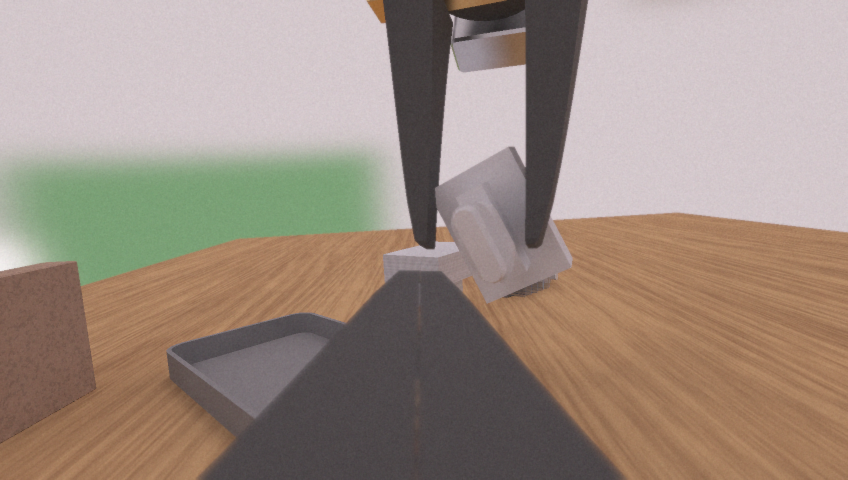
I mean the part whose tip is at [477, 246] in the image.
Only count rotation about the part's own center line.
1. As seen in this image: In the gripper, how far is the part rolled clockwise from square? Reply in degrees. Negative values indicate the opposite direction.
-25
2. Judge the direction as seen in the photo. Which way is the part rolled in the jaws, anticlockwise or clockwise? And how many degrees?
25 deg anticlockwise
